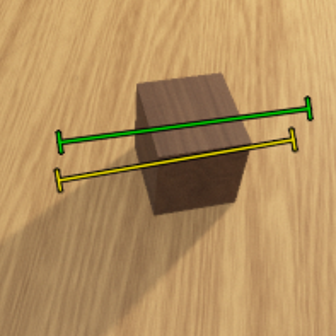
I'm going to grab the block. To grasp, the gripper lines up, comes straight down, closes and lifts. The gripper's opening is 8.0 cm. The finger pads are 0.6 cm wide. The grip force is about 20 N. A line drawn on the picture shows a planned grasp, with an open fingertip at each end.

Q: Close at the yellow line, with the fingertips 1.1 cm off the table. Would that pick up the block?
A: Yes.
